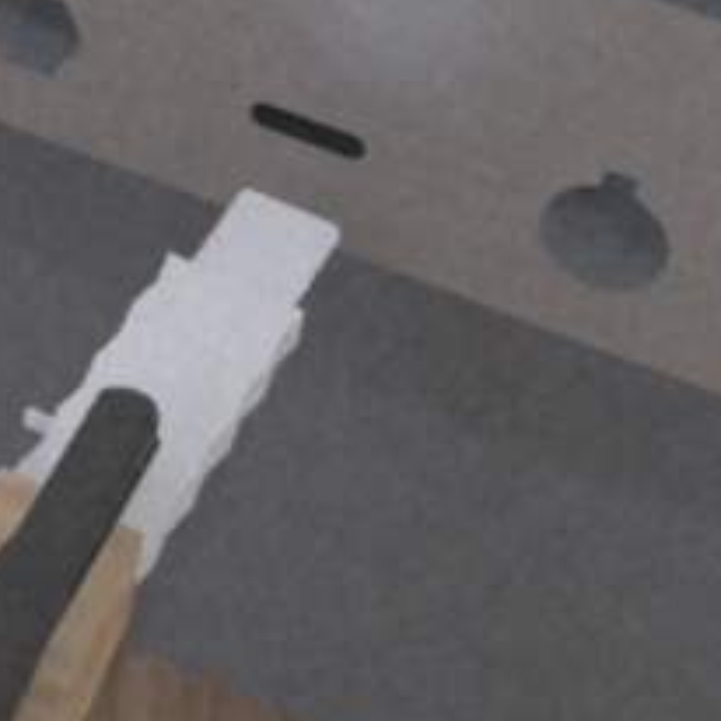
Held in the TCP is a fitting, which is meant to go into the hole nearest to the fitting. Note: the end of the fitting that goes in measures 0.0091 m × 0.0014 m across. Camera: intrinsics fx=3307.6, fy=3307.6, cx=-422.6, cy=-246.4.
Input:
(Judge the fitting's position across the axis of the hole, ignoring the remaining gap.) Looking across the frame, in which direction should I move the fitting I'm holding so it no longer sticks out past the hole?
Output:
To the left.
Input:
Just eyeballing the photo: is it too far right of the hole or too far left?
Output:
It's too far right.
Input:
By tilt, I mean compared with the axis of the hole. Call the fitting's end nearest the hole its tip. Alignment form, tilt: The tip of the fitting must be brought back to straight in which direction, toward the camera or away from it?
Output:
The tip must be brought back 3° away from the camera.
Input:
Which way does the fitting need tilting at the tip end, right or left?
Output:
Left
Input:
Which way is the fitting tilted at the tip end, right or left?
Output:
Right
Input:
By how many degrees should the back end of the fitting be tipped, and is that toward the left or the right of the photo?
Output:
3°, toward the right.
